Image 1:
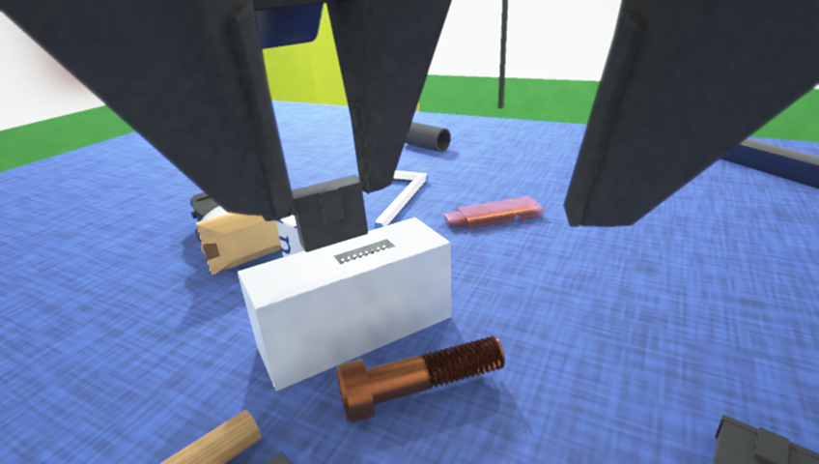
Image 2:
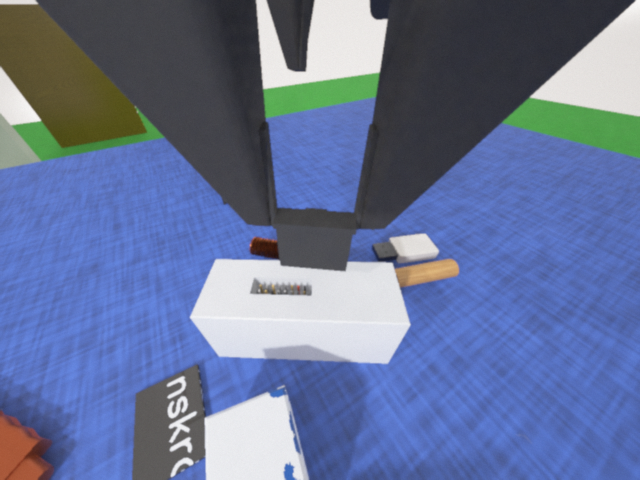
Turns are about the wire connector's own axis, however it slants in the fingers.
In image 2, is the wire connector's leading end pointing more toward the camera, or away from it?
away

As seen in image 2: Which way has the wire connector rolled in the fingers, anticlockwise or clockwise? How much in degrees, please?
3° clockwise
